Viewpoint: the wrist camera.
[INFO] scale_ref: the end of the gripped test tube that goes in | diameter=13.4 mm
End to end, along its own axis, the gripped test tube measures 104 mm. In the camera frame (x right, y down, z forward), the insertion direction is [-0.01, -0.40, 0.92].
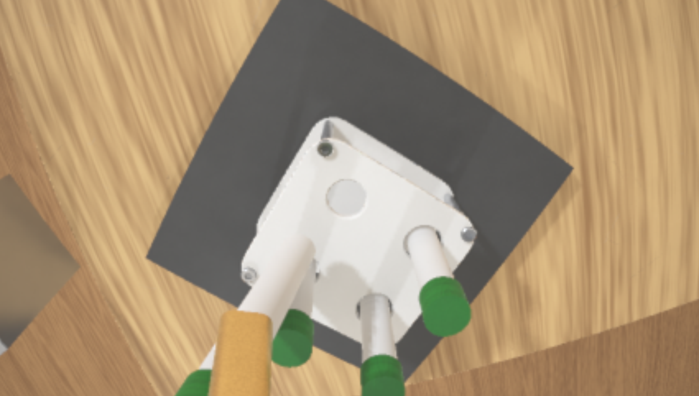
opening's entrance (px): (346, 199)
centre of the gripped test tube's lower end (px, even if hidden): (299, 248)
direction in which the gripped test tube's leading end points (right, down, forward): [0.14, -0.37, 0.92]
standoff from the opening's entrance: 17.6 mm
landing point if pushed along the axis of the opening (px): (302, 231)
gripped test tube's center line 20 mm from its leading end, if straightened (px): (294, 272)

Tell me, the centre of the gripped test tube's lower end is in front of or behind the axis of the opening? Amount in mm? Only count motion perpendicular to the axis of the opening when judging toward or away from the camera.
behind, 15.8 mm

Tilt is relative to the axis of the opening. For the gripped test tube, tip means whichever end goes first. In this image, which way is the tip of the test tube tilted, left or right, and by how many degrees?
Right, 9 degrees

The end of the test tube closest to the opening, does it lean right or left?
It leans right.
